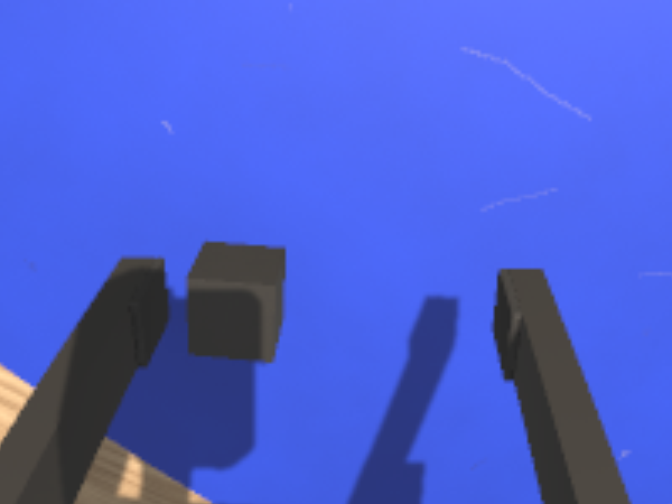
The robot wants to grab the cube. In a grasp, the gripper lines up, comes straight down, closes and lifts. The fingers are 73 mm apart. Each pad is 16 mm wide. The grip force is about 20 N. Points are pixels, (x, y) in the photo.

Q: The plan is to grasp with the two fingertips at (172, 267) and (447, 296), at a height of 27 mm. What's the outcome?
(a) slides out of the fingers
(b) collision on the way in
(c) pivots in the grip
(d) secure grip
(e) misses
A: e
